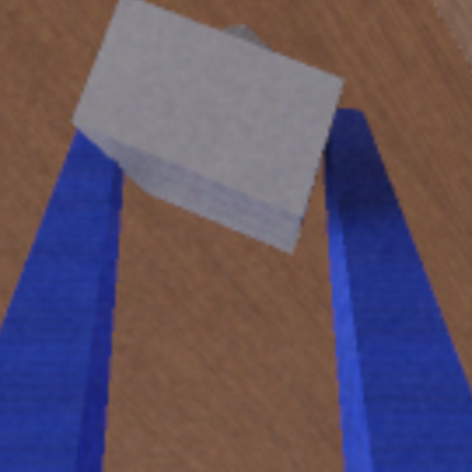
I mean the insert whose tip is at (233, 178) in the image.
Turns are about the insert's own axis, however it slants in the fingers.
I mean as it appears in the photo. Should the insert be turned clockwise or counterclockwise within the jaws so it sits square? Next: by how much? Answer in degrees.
Counterclockwise, 21 degrees
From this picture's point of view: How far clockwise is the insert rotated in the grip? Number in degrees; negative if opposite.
+21
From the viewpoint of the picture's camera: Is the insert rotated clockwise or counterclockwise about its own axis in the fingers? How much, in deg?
Clockwise, 21 degrees
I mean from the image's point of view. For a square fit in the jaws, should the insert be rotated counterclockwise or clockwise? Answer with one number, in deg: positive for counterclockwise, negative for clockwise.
+21
